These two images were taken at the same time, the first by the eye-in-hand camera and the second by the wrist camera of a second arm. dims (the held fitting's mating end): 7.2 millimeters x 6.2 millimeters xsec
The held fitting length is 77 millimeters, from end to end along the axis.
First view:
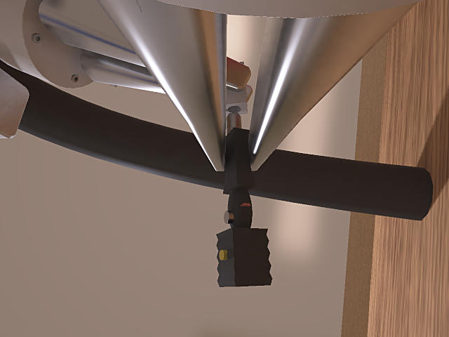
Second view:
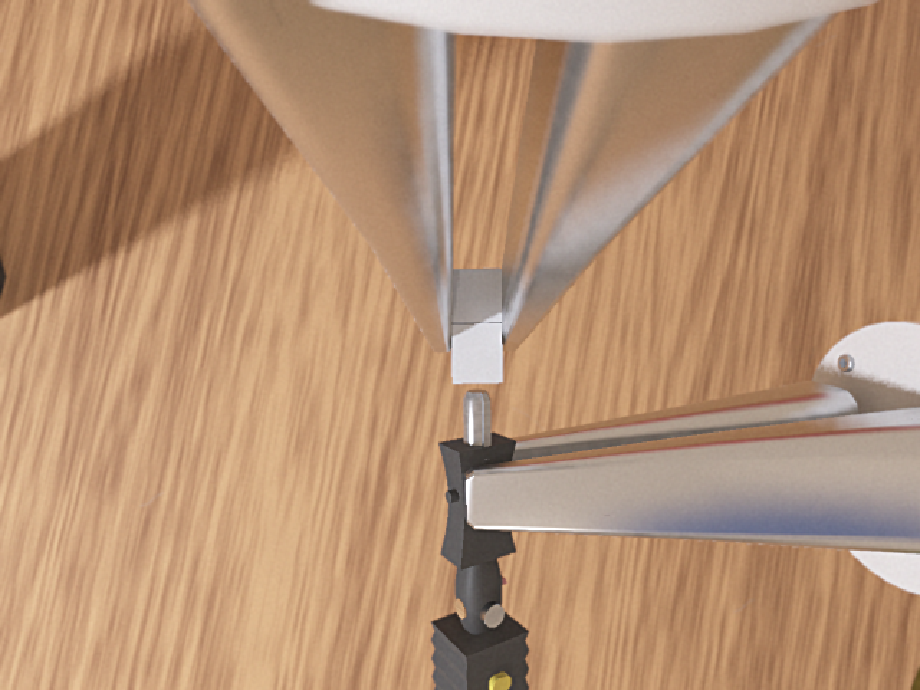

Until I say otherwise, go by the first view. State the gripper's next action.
Turn the held fitting 30.2° anticlockwise, as seen from its rear end. Then guide it straight in.
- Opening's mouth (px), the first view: (234, 109)
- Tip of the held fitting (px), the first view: (234, 114)
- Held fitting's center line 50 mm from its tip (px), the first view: (240, 217)
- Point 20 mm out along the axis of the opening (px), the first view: (235, 146)
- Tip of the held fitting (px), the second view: (476, 391)
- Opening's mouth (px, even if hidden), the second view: (476, 377)
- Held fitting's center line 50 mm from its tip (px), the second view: (478, 601)
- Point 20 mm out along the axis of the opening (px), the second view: (477, 465)
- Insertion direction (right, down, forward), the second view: [-0.01, -0.99, -0.12]
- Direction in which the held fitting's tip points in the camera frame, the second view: [-0.01, -0.99, -0.13]
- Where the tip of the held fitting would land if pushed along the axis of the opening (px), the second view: (476, 377)
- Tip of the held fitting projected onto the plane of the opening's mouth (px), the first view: (234, 109)

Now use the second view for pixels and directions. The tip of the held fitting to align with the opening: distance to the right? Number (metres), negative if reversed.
0.000
